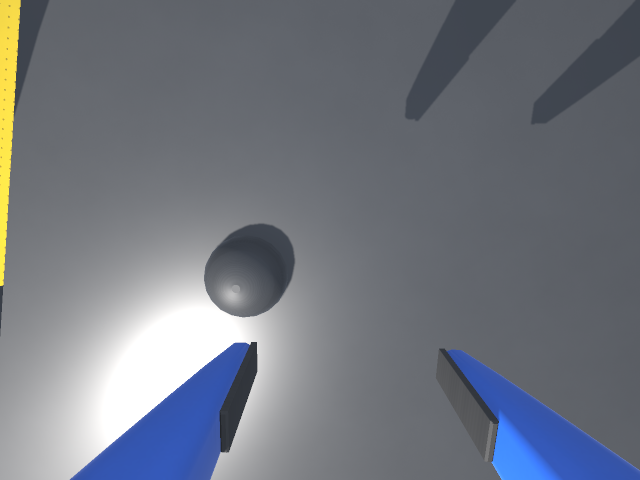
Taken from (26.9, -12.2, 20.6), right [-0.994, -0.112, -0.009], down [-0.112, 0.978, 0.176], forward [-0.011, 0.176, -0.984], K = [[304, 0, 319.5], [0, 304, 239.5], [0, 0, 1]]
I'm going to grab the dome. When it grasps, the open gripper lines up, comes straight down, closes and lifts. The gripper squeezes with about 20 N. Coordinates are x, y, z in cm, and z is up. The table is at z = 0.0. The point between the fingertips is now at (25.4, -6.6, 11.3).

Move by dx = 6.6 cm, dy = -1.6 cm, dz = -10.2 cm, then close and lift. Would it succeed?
No

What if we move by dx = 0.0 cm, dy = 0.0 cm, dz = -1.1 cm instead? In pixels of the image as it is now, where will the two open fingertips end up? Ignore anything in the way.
(263, 340) and (426, 346)

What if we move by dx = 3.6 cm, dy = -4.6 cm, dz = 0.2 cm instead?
(148, 208) and (346, 214)
